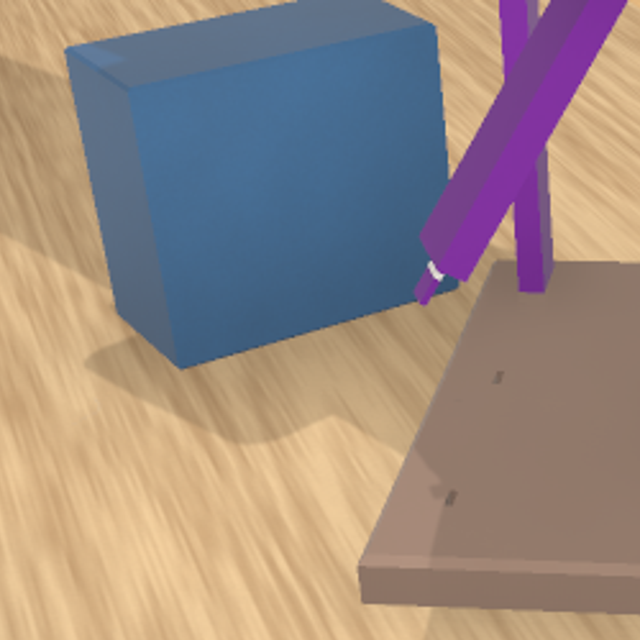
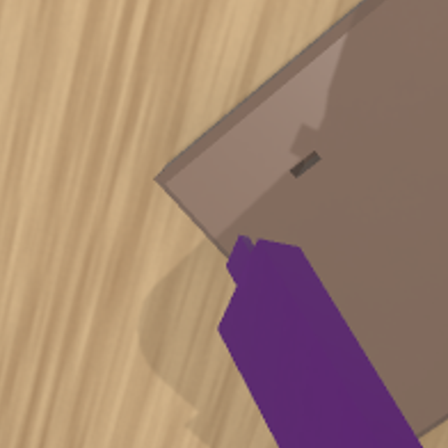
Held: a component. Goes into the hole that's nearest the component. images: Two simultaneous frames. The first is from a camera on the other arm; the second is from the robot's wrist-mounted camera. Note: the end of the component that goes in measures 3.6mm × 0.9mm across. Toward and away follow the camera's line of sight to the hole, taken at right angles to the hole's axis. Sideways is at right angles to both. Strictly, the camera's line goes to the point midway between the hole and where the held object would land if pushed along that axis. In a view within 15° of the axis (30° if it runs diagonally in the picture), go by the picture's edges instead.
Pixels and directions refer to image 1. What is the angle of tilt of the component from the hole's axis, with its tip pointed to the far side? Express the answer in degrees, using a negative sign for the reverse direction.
-4
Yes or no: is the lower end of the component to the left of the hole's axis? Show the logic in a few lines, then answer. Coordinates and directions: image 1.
Tip at (419, 299), hole at (451, 498)
Gap along the axis ≈ 28.3 mm
Pushed straight in, it lands at (440, 501)
Its miss has a component of 11.3 px left
Scale that way ≈ 7.73 px/mm
Offset = 11.3 / 7.73 = 1.5 mm
Answer: Yes
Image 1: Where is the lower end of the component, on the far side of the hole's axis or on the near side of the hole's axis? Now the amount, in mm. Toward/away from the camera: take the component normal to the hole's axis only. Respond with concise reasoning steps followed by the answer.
Image 1: tip at (419, 299), hole at (451, 498)
Image 2: tip at (236, 250), hole at (305, 164)
Let g be the gap along the axis, d the offset away from image 1's camera, and s the offset to the right in image 1
s ≈ -1.5 mm
In image 1 it looks 24.3 mm out along the axis: 0.87 g + 0.5 d = 24.3
In image 2 it looks 10.0 mm out along the axis: 0.34 g - 0.94 d + 0.09 s = 10.0
Solving: g = 28.3 mm, d = -0.6 mm
Answer: Near side, 0.6 mm
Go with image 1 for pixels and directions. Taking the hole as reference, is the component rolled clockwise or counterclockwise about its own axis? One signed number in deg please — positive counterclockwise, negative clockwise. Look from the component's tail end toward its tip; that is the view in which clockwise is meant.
+25
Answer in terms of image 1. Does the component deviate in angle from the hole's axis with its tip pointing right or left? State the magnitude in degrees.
Left, 34 degrees
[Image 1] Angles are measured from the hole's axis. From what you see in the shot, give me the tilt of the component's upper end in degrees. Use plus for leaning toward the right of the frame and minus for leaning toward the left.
34°
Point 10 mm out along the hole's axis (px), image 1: (444, 430)
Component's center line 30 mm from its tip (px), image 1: (542, 81)
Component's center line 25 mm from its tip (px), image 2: (339, 431)
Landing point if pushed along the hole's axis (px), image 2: (291, 160)
